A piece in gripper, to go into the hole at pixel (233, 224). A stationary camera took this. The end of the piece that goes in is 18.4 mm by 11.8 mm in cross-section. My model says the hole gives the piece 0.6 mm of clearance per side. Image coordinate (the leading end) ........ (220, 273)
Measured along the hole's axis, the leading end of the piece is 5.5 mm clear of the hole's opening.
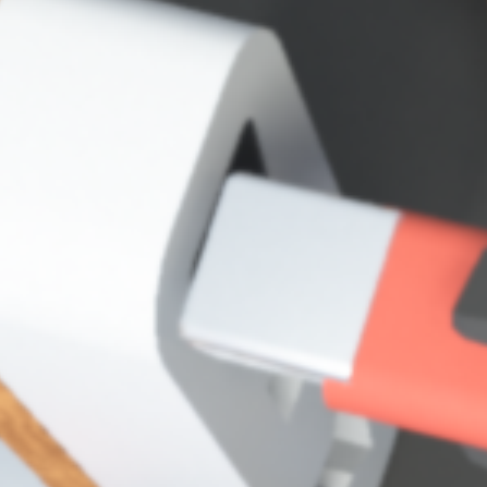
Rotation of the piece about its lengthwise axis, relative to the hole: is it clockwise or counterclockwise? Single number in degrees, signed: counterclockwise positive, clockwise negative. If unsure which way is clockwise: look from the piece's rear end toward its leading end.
4

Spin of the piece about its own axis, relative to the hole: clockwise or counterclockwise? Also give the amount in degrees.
Counterclockwise, 4°

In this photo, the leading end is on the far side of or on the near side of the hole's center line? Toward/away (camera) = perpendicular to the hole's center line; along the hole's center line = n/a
Near side

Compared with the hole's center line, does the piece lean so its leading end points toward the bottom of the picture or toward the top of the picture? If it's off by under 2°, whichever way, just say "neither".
neither

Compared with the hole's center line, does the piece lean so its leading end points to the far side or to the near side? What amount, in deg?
Far side, 2°

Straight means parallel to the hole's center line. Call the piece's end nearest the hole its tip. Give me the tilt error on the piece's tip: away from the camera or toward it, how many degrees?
Away from the camera, 2°

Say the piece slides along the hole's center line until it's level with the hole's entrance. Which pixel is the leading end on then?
(169, 259)
